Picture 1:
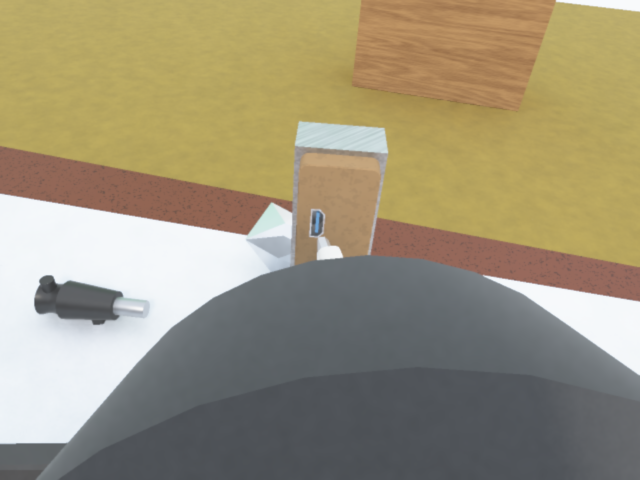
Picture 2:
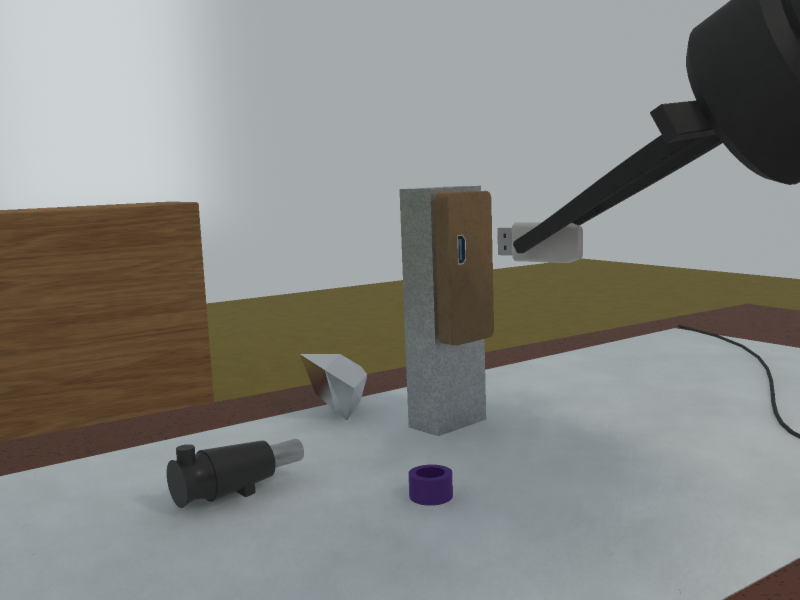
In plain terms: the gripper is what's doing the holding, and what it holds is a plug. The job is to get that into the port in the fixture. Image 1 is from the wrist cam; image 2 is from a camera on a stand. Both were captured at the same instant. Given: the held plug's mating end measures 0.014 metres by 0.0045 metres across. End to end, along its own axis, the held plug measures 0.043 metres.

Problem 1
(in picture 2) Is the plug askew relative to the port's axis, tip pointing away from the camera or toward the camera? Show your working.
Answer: Tip at x=499, y=241
30 mm back along its center line: x=554, y=242
If it were straight, that would be at x=546, y=243
The difference has a component of 9.6 px away from the camera
At about 1.24 px/mm, that's 9.6 / 1.24 = 7.7 mm
Its back end leans asin(7.7 / 30) = 15° that way, so its tip points toward the camera
So: toward
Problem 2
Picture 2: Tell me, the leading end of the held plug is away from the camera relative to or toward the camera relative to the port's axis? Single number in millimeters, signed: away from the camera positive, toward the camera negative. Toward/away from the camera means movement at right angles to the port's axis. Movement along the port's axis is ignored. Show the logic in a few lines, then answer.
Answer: Picture 2: tip at x=499, y=241, port at x=461, y=249
Picture 1: tip at x=322, y=249, port at x=317, y=223
Let g be the gap along the axis, d the offset away from picture 2's camera, and s the offset downward in picture 2
s ≈ -5.4 mm
In picture 2 it looks 19.0 mm out along the axis: 0.73 g + 0.68 d + 0.01 s = 19.0
In picture 1 it looks 2.9 mm across the axis (right is positive): 0.99 d - 0.13 s = 2.9
Solving: g = 24.0 mm, d = 2.2 mm
So: +2.2
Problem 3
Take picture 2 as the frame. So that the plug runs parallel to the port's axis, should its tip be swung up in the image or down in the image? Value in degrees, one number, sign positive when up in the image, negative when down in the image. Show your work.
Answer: Tip at x=499, y=241
30 mm back along its center line: x=554, y=242
If it were straight, that would be at x=546, y=243
The difference has a component of 1.2 px up in the image
At about 2.04 px/mm, that's 1.2 / 2.04 = 0.6 mm
Its back end leans asin(0.6 / 30) = 1° that way, so its tip points down in the image
So: +1
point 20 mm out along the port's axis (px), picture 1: x=315, y=252
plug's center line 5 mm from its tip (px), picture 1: x=325, y=257
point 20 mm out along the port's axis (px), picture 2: x=490, y=251
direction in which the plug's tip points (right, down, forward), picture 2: [-0.84, -0.06, 0.53]
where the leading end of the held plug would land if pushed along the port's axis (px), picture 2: x=465, y=239
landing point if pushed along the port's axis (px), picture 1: x=324, y=215
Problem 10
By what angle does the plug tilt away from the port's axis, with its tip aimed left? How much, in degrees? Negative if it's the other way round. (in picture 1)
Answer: +15
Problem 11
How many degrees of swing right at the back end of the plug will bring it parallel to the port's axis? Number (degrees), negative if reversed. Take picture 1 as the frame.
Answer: -15
